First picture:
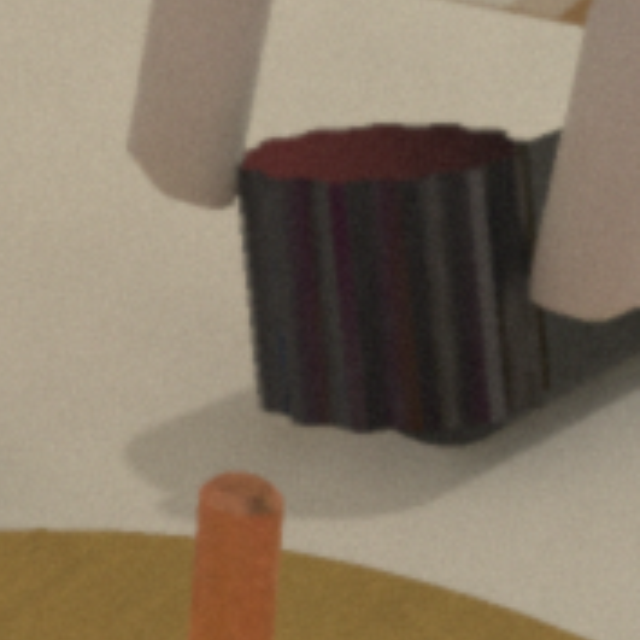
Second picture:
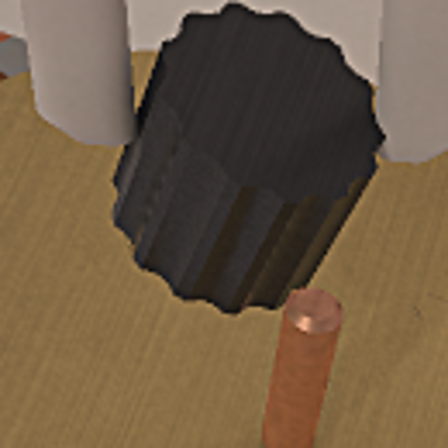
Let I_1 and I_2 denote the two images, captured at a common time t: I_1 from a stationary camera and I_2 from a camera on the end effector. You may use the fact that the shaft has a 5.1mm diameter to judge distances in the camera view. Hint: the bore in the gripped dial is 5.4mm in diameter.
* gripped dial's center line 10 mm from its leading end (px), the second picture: (255,142)

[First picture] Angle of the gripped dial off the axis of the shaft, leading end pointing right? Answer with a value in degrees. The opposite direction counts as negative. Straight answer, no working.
10

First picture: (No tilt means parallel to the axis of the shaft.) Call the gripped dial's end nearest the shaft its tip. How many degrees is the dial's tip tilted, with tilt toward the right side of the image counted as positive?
10°
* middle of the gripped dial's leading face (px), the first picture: (401,394)
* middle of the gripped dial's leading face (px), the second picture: (217,222)

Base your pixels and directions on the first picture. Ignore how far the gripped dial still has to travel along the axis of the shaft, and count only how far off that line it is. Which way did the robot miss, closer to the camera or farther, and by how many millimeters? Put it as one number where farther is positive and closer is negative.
-1.6 mm

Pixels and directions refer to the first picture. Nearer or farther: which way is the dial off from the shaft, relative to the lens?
Nearer
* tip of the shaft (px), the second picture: (315,303)
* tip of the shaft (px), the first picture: (242,484)
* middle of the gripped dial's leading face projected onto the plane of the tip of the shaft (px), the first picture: (391,517)
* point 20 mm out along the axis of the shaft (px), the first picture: (265,180)

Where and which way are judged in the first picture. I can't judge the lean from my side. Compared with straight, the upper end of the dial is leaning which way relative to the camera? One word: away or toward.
away
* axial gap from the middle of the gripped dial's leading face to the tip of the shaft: 8.1 mm
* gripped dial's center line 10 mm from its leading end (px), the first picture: (385,229)
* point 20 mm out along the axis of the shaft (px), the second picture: (353,123)
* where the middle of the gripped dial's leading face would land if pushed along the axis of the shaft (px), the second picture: (209,291)

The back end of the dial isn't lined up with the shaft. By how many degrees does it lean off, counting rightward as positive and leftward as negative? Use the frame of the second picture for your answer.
+12°
